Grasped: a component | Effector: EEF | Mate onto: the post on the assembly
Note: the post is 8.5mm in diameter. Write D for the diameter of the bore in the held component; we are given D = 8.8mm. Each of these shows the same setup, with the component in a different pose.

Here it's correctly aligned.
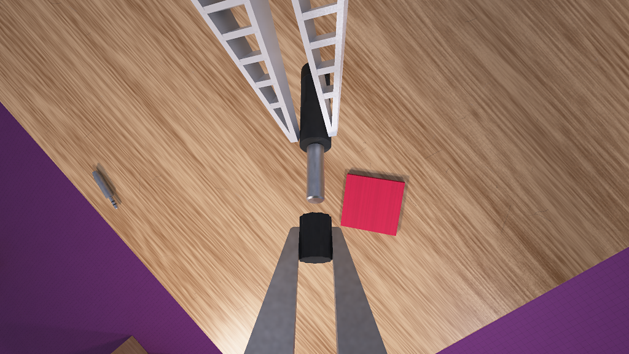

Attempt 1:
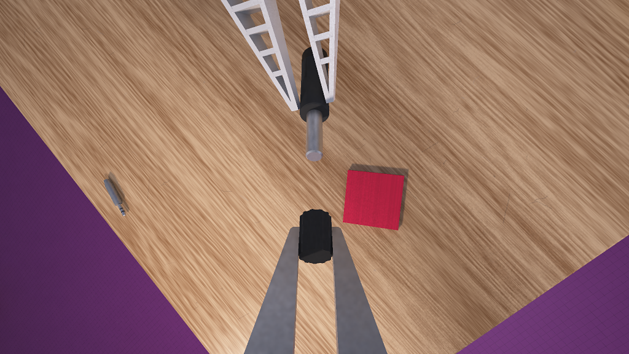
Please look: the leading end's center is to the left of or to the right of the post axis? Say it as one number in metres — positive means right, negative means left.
0.0008
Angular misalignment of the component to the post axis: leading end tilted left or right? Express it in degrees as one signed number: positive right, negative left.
0
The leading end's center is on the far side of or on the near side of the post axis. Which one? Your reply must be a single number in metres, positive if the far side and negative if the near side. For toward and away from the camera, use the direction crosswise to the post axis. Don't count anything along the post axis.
0.0070
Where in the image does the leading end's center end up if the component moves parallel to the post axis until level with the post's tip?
[315, 165]
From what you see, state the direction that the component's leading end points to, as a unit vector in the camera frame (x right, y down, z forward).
[0.00, -0.77, 0.64]

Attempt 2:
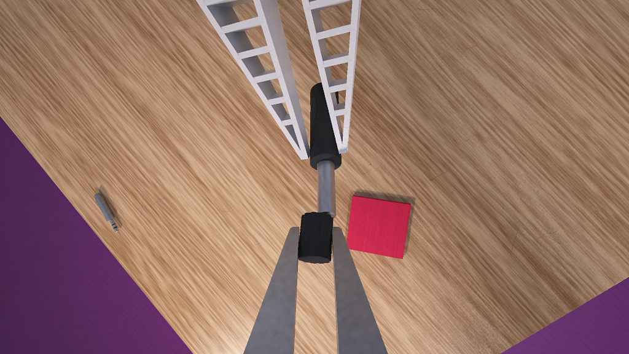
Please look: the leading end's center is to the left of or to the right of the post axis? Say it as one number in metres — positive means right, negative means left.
-0.0043
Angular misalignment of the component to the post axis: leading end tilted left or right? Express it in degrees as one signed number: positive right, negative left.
4
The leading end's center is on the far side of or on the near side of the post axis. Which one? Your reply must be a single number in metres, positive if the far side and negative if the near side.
-0.0016
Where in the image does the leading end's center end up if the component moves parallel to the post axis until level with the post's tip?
[317, 215]
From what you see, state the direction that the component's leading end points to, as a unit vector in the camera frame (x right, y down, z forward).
[0.07, -0.89, 0.45]

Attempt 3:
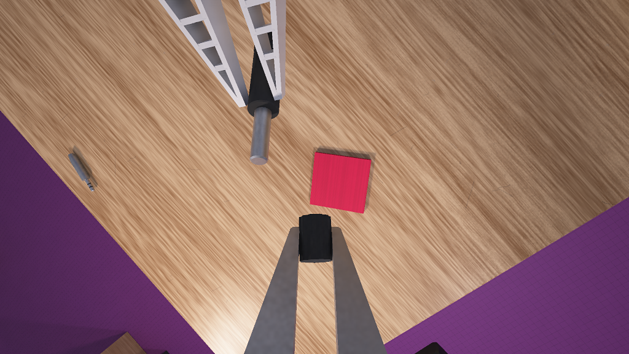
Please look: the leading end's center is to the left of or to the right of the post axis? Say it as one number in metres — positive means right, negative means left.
0.0265
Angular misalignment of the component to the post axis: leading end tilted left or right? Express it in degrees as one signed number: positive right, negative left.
-2
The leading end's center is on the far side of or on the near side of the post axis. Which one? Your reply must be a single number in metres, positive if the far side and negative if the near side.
0.0027
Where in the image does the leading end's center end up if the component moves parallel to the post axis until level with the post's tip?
[314, 166]
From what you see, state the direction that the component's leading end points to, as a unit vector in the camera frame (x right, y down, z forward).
[-0.03, -0.94, 0.35]

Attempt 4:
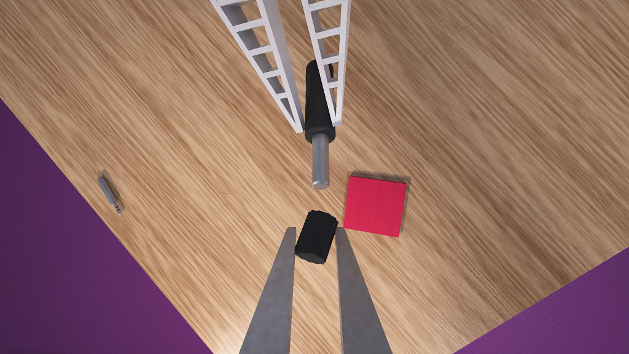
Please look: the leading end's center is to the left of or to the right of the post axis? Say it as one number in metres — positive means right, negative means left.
0.0010
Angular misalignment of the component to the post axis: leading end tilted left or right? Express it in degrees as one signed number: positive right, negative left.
19
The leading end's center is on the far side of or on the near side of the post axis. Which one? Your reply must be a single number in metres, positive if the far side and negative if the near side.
0.0010
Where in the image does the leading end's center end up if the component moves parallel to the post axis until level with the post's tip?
[322, 187]
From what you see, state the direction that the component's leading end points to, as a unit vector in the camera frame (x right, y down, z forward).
[0.32, -0.82, 0.48]

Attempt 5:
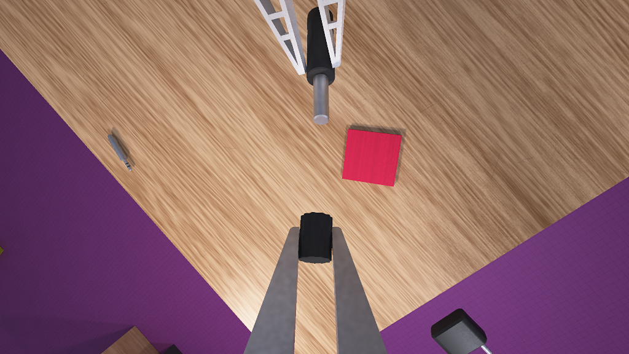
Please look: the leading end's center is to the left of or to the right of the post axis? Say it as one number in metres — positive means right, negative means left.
-0.0024
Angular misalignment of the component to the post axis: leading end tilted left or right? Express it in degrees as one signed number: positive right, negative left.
3
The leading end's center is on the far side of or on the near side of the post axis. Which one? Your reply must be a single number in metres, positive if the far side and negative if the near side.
0.0000
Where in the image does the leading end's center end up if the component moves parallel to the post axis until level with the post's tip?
[316, 120]
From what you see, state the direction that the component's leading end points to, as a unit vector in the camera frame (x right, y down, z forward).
[0.05, -0.90, 0.44]

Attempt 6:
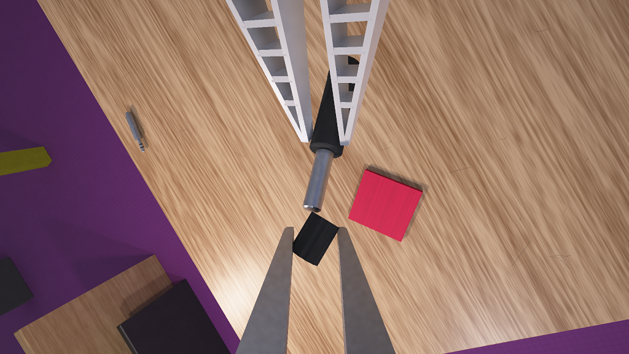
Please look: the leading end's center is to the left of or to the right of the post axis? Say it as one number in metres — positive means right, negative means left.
0.0071
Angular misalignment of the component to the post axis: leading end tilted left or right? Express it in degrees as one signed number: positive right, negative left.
18
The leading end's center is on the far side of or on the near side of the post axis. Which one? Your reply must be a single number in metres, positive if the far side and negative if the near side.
0.0004
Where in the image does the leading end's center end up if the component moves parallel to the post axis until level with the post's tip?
[326, 213]
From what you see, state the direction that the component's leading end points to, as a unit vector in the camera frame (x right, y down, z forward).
[0.52, -0.85, 0.11]

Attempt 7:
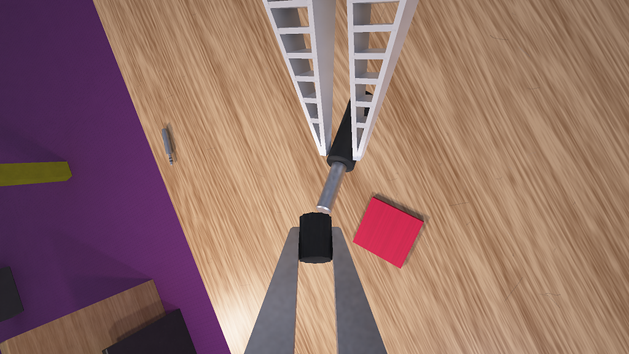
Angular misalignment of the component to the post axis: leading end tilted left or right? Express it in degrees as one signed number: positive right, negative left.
-19
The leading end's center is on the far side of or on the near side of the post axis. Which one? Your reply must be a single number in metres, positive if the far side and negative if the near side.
-0.0195
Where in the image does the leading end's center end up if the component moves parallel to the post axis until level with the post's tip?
[323, 195]
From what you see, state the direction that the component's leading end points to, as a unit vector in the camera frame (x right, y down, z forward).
[0.00, -0.90, 0.44]
